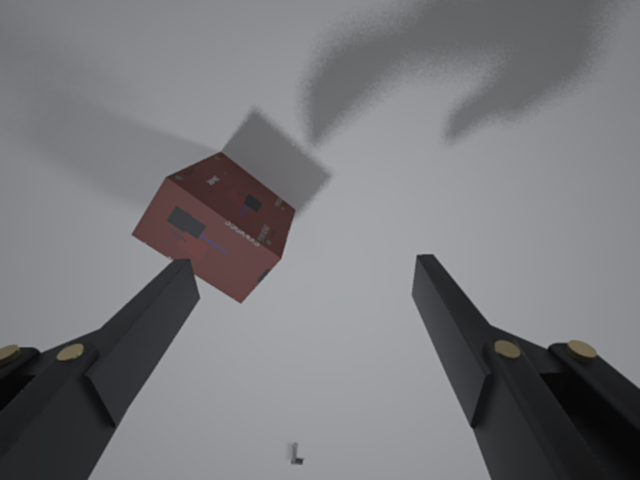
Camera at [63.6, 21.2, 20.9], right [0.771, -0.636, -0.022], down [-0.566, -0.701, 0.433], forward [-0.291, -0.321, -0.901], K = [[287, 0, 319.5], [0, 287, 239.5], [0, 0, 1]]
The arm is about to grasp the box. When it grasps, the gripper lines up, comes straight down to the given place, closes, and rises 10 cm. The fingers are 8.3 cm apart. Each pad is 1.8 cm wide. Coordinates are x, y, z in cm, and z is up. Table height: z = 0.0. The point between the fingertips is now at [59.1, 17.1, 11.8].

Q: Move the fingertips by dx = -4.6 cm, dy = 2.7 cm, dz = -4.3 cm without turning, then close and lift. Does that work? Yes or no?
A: Yes

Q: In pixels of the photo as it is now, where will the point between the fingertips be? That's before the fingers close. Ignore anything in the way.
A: [209, 244]

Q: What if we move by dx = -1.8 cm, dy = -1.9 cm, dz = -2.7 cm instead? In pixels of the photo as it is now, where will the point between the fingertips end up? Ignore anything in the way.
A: [305, 291]

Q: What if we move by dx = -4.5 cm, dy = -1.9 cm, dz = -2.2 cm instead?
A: [264, 324]

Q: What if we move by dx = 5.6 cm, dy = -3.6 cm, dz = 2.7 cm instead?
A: [533, 311]

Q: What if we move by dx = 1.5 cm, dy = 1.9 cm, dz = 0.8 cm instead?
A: [298, 227]
